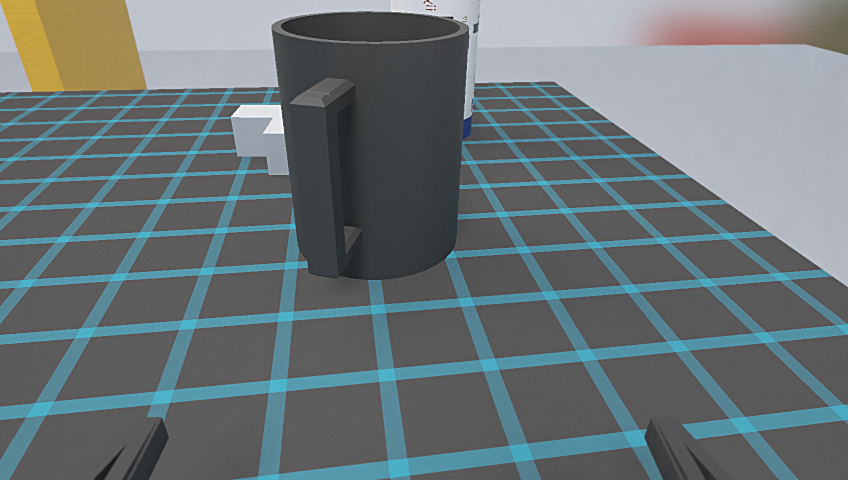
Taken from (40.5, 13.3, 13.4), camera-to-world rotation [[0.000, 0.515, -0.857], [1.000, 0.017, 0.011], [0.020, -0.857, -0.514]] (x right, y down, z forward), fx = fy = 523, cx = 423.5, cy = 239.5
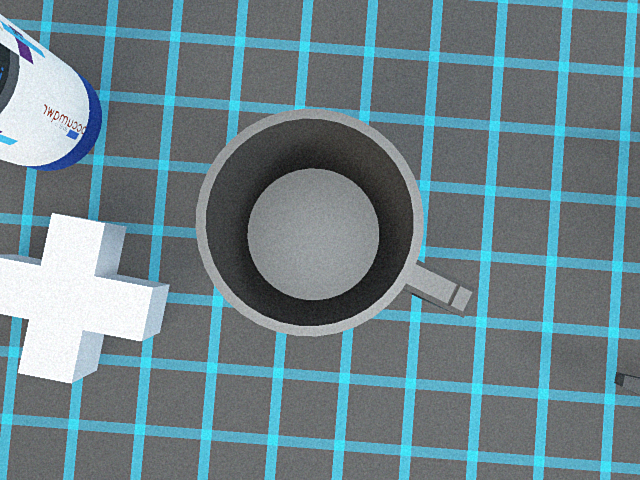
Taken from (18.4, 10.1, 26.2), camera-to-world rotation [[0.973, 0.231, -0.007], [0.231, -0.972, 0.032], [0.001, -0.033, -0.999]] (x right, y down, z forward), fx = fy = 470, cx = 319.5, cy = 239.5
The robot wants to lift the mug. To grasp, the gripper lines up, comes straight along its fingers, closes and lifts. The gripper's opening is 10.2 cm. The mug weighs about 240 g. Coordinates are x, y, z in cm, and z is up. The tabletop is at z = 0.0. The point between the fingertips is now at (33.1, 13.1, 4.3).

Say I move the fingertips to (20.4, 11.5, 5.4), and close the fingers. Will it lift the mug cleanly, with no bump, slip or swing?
Yes

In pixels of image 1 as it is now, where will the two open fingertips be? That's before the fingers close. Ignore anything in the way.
(249, 151) and (500, 154)

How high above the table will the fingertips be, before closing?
5.4 cm

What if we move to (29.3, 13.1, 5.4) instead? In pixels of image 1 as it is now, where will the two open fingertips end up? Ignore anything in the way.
(217, 280) and (604, 283)

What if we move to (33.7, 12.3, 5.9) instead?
(83, 393) and (633, 394)

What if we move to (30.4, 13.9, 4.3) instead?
(239, 341) and (638, 343)

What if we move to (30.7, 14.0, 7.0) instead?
(223, 255) and (676, 259)
